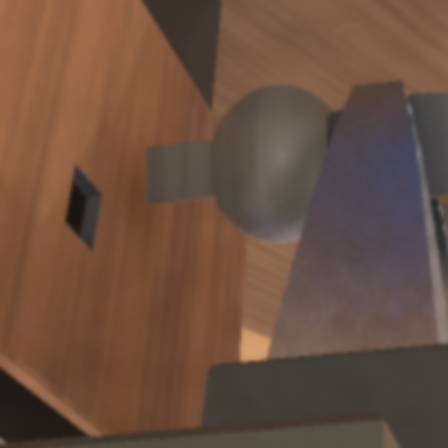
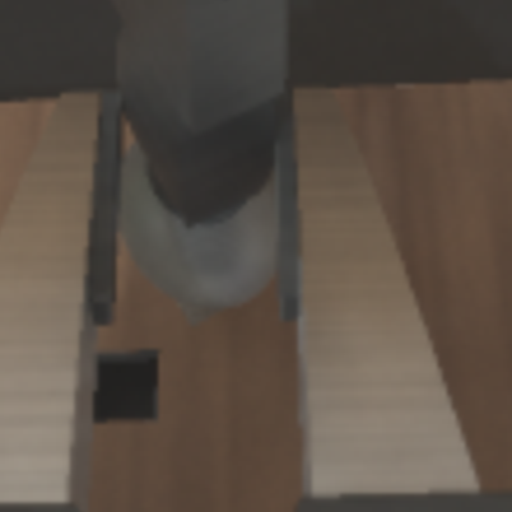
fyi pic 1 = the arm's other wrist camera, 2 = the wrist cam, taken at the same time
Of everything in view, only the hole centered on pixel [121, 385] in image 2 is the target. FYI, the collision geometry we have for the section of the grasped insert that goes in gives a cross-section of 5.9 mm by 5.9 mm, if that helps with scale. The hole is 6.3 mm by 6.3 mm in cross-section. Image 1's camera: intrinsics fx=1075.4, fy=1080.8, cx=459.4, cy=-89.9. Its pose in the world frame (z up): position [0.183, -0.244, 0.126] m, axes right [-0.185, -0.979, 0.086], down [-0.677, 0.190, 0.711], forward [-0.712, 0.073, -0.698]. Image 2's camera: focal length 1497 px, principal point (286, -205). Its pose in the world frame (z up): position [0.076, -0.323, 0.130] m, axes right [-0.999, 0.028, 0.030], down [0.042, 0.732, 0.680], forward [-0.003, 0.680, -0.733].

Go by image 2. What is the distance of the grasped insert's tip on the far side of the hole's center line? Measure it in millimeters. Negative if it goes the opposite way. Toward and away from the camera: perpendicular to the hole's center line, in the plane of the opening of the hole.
6

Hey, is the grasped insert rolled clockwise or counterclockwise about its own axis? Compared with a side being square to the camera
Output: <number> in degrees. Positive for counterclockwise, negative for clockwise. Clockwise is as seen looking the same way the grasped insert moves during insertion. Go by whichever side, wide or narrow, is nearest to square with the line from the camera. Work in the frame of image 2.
25.1

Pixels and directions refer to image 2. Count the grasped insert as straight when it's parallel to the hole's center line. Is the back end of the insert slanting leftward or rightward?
It slants rightward.

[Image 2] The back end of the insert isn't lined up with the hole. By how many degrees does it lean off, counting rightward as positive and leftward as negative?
+1.8°

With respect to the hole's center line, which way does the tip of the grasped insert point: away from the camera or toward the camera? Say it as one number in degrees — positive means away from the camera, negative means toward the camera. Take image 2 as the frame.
3.6

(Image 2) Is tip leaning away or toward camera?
away

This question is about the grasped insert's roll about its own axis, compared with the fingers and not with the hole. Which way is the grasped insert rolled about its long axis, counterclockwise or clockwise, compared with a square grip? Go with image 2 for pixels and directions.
counterclockwise

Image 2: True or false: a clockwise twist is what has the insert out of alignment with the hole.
False

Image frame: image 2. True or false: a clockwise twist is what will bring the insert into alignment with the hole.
True
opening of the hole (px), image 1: (84, 207)
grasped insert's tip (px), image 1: (155, 175)
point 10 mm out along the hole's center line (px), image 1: (179, 190)
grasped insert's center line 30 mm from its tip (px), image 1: (422, 147)
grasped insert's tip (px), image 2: (205, 285)
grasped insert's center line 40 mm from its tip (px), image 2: (192, 31)
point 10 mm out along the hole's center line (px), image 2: (109, 330)
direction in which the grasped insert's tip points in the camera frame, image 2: [-0.02, 0.69, 0.72]
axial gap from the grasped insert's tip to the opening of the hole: 4 mm
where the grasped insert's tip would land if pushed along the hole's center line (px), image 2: (207, 305)
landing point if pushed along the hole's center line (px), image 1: (124, 180)

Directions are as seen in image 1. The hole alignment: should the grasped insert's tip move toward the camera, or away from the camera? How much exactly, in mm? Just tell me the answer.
toward, 10 mm

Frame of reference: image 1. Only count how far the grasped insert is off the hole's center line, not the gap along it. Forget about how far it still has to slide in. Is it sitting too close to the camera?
No
